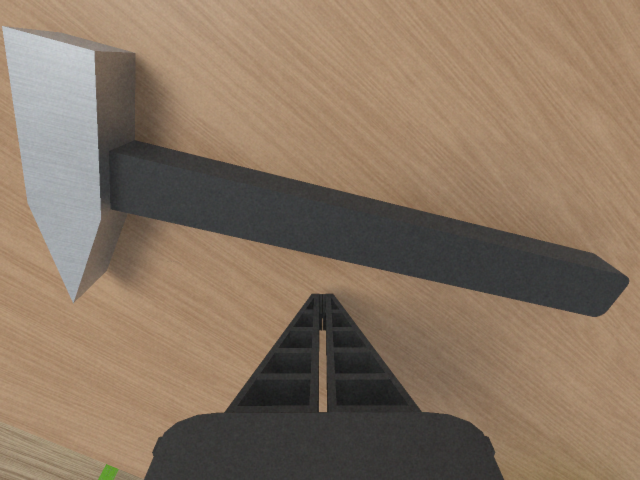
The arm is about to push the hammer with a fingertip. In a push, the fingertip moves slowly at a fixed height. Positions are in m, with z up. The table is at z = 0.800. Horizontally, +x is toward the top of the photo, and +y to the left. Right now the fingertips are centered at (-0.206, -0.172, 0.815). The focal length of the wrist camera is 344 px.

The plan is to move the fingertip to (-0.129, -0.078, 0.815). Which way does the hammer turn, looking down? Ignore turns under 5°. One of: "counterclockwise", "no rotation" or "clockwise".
counterclockwise

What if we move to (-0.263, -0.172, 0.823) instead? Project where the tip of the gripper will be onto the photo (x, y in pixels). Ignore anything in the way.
(322, 387)

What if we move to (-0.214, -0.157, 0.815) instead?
(296, 313)
